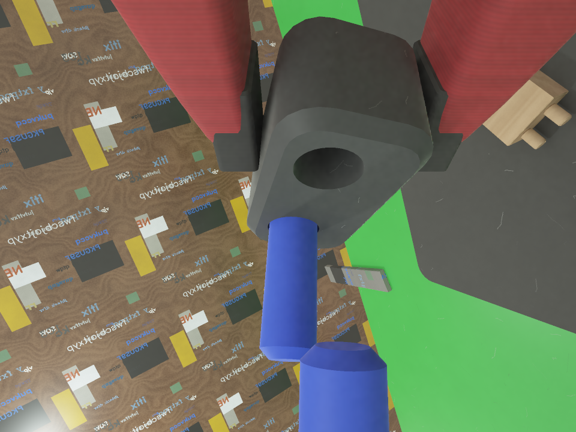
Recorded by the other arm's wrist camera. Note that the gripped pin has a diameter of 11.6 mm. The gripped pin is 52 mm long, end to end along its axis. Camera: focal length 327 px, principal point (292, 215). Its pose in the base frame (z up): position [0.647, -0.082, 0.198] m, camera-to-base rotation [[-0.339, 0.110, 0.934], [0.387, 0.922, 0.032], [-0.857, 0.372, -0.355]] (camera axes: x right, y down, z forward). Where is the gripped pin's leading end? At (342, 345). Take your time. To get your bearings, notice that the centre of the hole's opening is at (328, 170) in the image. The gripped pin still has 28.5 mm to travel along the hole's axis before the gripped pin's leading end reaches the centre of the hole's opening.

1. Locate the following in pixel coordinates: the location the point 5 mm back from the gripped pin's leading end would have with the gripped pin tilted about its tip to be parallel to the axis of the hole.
(343, 386)
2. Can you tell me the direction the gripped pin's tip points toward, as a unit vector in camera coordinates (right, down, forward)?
[0.03, -0.97, 0.23]
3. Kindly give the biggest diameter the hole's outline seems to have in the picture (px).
71 px
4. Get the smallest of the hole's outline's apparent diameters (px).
42 px
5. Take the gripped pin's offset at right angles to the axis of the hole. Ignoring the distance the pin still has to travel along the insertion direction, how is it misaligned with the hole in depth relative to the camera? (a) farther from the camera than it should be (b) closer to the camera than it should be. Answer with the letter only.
a
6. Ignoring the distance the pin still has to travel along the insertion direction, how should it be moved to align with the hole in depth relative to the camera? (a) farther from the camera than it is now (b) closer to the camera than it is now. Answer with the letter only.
b
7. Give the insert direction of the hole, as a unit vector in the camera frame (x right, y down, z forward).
[0.04, -0.89, 0.46]
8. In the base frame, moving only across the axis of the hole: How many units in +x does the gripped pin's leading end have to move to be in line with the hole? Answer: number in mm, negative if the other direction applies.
-0.4
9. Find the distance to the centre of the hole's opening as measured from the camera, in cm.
5.8 cm
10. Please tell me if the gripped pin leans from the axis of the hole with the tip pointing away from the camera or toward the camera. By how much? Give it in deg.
toward, 14°
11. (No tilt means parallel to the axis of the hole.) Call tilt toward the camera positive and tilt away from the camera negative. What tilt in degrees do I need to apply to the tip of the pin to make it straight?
-14°
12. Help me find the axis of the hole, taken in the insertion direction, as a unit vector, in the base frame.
[0.32, -0.79, -0.53]
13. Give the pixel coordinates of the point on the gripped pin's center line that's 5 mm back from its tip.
(342, 385)
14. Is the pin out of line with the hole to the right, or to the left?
right
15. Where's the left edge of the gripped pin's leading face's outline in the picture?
(314, 344)
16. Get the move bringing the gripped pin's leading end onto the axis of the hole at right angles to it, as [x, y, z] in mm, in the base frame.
[-0.4, -1.3, 1.6]
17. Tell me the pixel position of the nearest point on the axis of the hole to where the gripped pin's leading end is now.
(330, 344)
